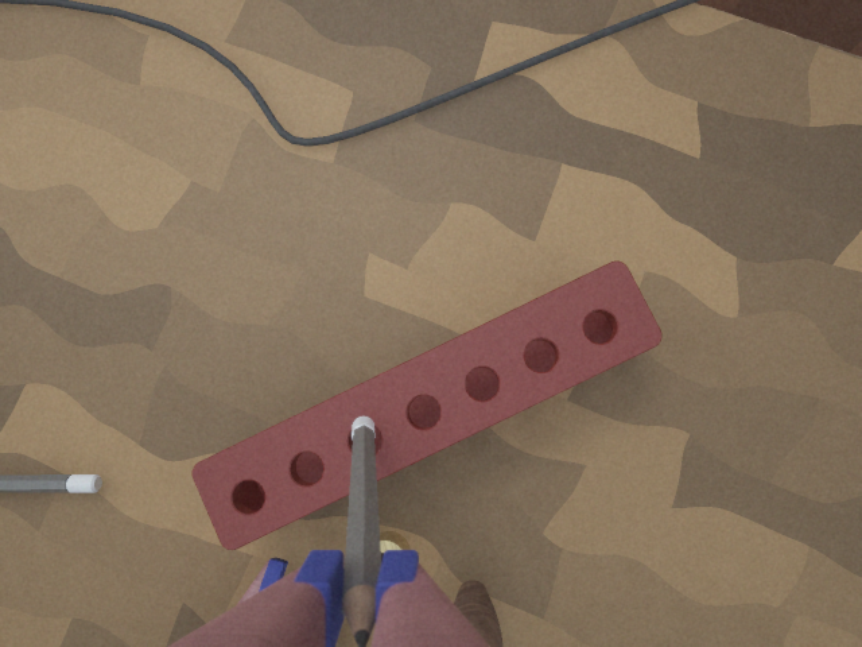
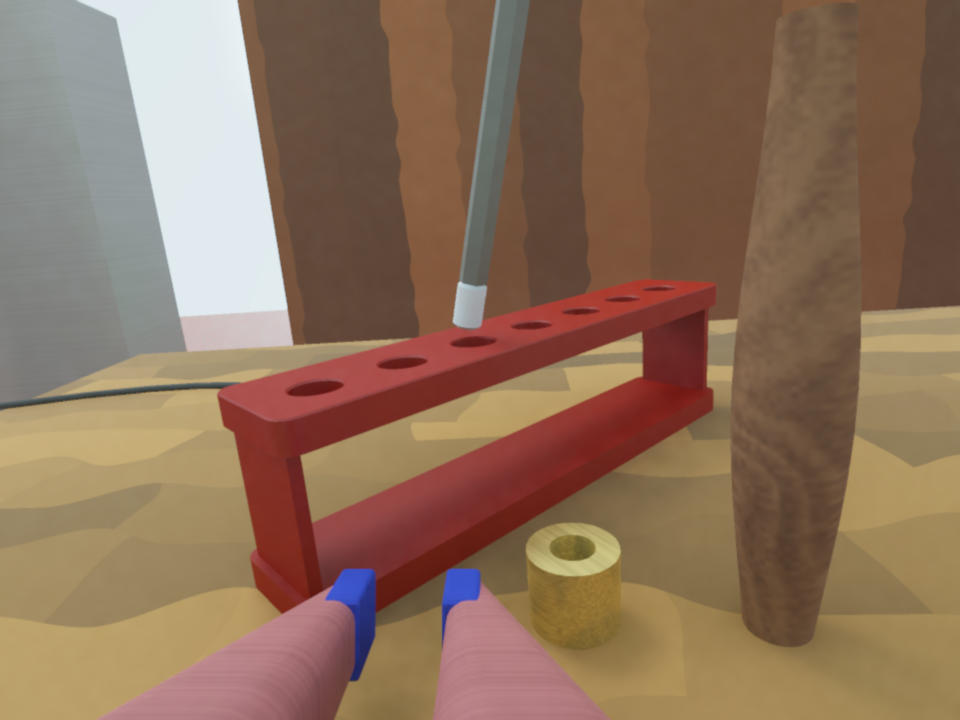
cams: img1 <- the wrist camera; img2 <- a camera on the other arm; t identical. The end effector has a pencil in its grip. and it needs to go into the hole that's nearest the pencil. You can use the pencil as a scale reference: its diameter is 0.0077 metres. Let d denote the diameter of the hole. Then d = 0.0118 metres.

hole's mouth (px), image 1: (365, 440)
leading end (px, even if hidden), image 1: (363, 426)
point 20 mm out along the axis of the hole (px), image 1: (354, 446)
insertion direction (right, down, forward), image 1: [0.05, 0.08, 1.00]
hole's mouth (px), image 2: (473, 341)
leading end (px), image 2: (466, 326)
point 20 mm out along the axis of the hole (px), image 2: (467, 265)
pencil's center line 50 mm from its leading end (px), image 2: (494, 130)
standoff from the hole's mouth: 3.1 mm
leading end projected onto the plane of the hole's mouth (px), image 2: (467, 337)
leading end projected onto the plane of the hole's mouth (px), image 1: (364, 425)

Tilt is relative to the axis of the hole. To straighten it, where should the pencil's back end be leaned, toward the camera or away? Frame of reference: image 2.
It should be leaned away from the camera.

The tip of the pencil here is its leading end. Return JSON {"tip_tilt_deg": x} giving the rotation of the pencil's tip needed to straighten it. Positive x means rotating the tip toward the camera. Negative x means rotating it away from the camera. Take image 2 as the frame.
{"tip_tilt_deg": 8}

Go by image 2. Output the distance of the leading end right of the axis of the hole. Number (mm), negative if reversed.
-1.5

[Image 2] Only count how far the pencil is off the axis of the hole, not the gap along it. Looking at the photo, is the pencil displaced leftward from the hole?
Yes

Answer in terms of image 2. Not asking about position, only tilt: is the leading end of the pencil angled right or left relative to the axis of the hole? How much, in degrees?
left, 12°

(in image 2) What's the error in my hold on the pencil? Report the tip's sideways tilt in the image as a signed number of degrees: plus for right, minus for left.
-12°

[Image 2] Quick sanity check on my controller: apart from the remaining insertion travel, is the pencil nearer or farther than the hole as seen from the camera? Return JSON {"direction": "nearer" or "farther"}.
{"direction": "farther"}

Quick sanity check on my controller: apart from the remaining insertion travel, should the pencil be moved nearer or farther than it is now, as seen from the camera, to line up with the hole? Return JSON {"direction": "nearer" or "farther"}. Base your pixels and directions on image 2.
{"direction": "nearer"}
